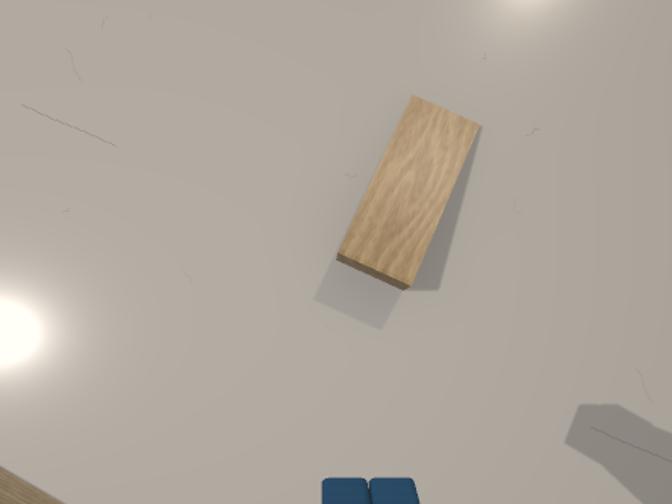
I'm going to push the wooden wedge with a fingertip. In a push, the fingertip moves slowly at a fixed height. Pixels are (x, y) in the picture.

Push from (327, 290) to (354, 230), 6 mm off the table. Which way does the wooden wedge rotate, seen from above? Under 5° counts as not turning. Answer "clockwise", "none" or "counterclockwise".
clockwise
